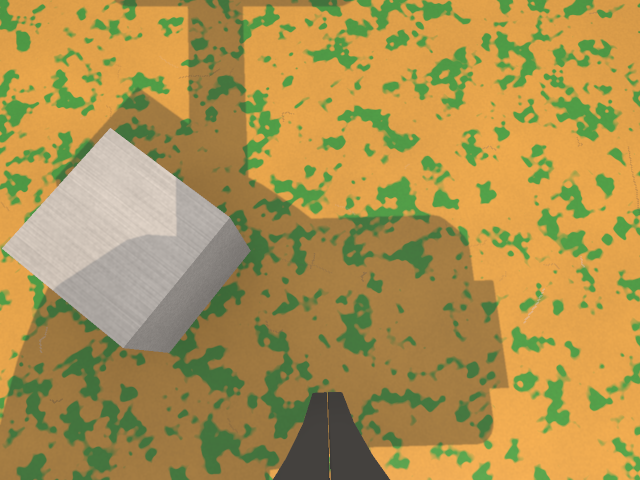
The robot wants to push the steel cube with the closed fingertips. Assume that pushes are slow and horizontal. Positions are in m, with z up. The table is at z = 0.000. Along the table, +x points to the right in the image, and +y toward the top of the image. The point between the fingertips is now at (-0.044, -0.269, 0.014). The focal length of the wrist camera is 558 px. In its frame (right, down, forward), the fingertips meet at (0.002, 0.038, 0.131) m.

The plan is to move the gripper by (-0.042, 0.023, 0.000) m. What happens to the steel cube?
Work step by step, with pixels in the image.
The push goes from (327, 402) to (155, 302).
In the image, it goes mostly left.
The center of mass is at (142, 249). Projected to the push's height, it's at (146, 252).
The push's line passes below the center of mass.
Pushing left, below the center of mass, turns it clockwise.
Answer: It slides, and turns clockwise by about 15° (seen from above).
